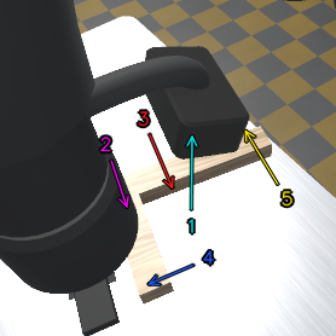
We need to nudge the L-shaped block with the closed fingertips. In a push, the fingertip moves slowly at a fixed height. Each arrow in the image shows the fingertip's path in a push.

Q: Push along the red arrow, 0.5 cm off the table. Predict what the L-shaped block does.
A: It slides along with almost no turn.
